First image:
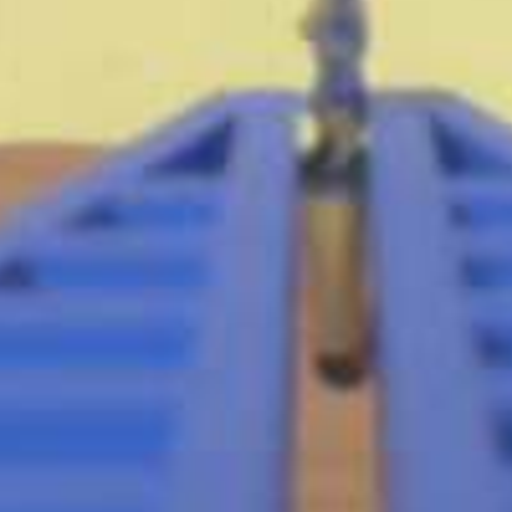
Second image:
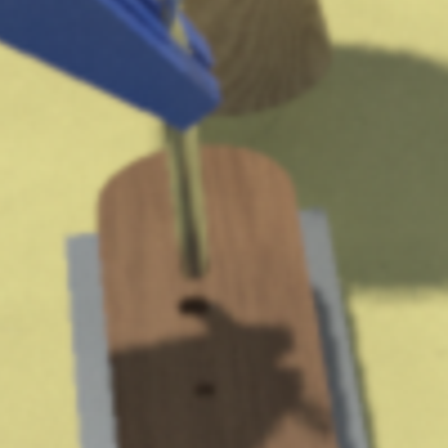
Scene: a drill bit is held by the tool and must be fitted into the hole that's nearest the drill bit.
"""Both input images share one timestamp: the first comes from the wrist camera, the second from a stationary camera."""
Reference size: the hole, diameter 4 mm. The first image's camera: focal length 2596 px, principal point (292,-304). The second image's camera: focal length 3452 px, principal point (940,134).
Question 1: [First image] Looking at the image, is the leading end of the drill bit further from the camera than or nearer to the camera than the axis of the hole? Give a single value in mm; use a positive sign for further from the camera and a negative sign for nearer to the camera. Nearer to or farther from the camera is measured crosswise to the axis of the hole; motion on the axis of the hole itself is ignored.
0.5
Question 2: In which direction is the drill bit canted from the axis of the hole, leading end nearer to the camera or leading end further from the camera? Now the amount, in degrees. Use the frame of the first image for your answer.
0 degrees
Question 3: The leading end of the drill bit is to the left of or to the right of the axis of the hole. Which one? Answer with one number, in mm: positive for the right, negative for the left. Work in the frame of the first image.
-0.7
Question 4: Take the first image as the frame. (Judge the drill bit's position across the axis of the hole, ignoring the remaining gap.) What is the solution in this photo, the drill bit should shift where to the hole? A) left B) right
B
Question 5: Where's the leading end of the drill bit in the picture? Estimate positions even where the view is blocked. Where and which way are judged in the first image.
(334,328)
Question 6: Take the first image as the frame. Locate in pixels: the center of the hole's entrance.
(345,358)
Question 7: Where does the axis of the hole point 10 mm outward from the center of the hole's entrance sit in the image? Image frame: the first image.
(345,309)
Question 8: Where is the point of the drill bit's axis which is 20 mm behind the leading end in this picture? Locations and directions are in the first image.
(333,220)
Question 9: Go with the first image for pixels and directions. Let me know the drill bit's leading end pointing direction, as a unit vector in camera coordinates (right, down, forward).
[0.02, 0.52, 0.85]
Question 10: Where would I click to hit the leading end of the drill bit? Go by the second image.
(195,272)
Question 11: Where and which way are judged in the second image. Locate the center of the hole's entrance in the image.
(194,305)
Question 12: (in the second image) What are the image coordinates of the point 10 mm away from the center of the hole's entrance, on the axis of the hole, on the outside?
(187,240)
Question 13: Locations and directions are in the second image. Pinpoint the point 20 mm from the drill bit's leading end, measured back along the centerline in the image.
(182,140)
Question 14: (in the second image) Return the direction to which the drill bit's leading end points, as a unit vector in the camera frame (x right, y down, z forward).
[-0.04, 0.82, 0.57]
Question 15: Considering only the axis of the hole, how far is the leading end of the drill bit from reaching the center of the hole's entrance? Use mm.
4.5 mm
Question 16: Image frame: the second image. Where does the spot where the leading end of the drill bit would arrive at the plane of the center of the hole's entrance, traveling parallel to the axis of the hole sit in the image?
(198,301)
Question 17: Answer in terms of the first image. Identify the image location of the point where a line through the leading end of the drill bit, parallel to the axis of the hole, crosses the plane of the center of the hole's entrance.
(334,350)
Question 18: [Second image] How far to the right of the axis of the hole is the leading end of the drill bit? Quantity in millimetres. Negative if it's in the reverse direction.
0.5
